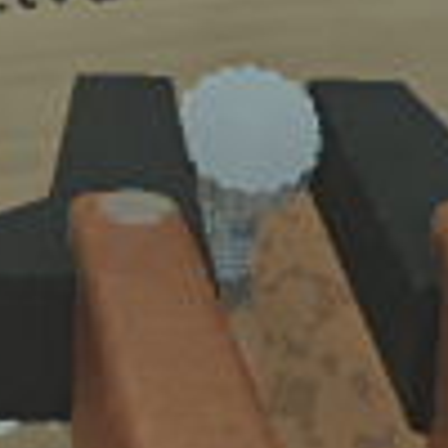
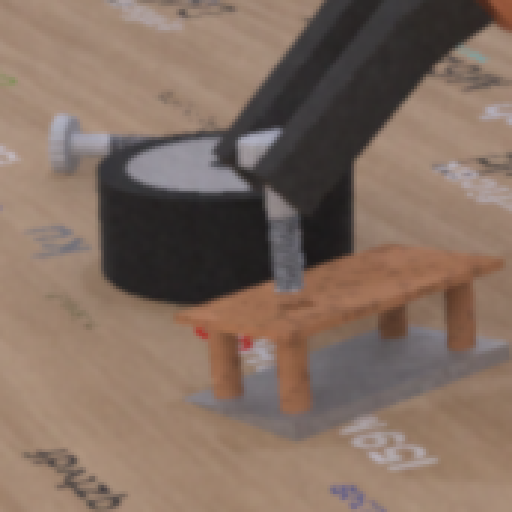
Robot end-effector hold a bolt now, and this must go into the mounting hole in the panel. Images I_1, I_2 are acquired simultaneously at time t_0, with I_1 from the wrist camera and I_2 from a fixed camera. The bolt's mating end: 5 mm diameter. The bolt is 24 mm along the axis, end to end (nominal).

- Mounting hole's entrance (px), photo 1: [216, 281]
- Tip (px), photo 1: [222, 257]
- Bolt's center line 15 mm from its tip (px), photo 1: [238, 180]
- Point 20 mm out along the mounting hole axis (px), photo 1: [237, 179]
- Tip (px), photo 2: [289, 289]
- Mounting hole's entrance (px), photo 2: [298, 303]
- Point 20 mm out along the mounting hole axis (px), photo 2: [288, 177]
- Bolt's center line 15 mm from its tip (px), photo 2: [281, 194]
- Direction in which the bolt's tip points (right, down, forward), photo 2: [0.12, 0.89, 0.44]
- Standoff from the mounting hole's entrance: 2.5 mm
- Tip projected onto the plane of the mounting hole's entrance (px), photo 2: [290, 304]
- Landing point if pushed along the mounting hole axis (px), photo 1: [220, 269]

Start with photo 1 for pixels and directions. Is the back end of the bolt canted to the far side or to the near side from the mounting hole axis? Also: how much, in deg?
0 degrees

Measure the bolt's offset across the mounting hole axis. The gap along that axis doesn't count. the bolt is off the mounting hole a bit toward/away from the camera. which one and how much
away, 1.3 mm

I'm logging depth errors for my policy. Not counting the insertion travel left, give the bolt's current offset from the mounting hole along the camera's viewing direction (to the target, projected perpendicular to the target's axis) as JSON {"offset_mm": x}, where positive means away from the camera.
{"offset_mm": 1.3}
